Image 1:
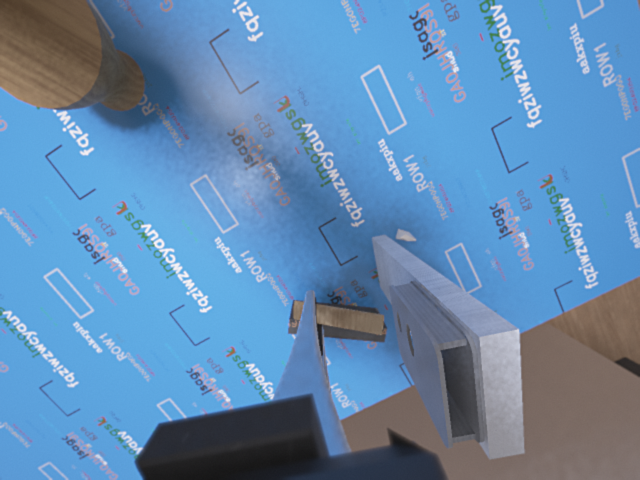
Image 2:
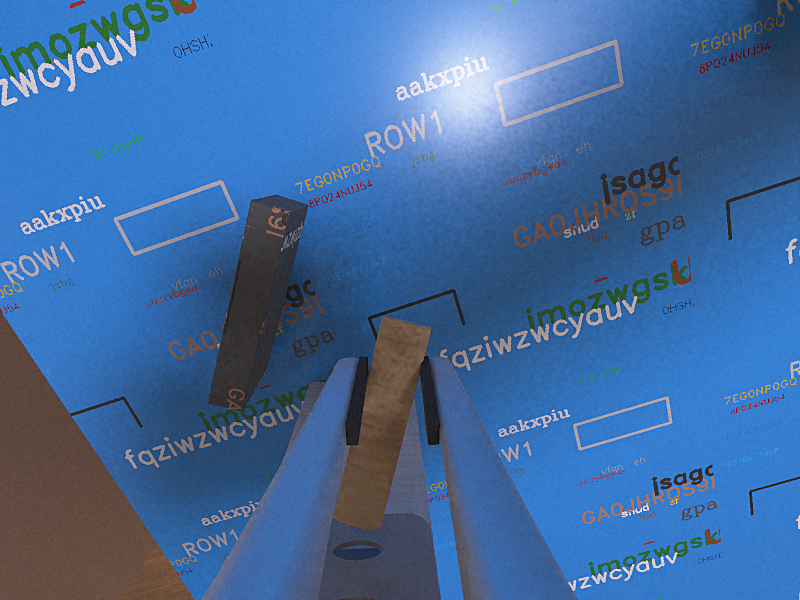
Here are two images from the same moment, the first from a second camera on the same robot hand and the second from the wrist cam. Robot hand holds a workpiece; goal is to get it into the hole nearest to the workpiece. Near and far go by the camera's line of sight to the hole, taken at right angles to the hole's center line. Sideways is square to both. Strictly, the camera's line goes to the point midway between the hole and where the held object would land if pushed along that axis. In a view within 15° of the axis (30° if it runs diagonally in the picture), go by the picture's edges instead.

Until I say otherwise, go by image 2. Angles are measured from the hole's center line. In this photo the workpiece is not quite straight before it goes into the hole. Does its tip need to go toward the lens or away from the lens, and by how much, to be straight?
Away from the lens, 12.7°
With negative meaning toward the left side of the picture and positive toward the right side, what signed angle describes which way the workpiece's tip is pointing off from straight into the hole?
-16.5°
